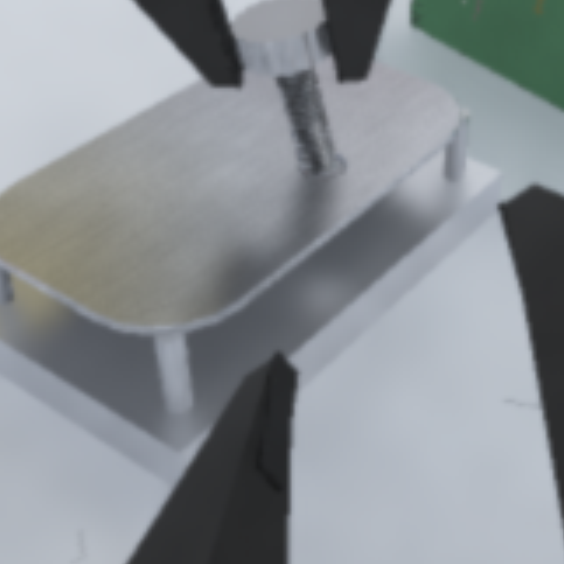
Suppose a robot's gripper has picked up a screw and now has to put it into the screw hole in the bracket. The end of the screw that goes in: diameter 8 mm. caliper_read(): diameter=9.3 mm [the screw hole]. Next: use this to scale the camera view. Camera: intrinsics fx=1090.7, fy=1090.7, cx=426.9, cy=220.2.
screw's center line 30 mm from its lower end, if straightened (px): (316, 32)
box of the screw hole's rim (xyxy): [299, 152, 345, 178]
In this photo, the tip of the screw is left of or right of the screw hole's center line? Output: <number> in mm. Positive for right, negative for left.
-1
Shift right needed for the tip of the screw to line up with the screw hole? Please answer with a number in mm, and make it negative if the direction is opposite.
+1
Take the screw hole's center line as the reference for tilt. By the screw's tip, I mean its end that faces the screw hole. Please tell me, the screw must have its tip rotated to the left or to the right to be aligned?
To the left.
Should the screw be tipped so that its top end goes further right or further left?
right
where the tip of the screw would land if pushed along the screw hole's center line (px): (319, 169)
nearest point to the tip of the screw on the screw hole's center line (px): (322, 162)
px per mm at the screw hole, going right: 4.9
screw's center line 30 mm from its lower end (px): (284, 34)
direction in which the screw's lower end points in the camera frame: [0.15, 0.78, 0.60]
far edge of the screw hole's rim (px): (322, 152)
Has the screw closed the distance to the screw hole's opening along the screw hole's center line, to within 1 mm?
yes
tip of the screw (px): (319, 166)
